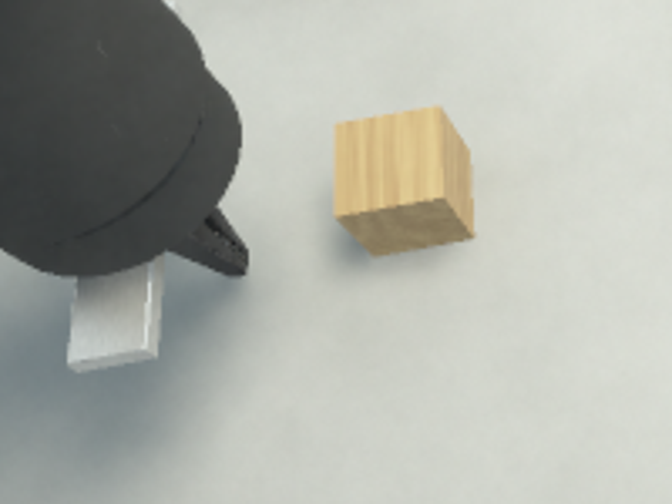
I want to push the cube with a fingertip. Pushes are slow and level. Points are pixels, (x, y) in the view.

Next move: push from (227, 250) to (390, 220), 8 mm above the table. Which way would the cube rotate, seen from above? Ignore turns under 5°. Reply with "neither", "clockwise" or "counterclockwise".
counterclockwise
